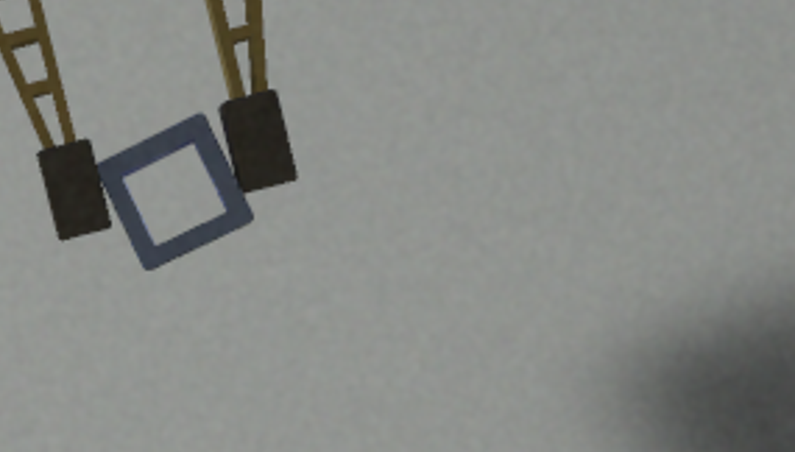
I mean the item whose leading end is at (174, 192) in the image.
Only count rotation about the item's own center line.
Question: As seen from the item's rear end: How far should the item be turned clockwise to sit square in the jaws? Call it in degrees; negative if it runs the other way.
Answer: -11
